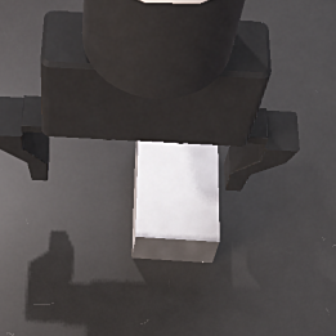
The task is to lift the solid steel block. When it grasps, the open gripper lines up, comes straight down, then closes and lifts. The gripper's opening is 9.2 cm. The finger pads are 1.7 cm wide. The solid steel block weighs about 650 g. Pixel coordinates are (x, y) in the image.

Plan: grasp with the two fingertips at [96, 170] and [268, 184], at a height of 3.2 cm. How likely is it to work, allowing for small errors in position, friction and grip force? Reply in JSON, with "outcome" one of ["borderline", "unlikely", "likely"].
{"outcome": "unlikely"}
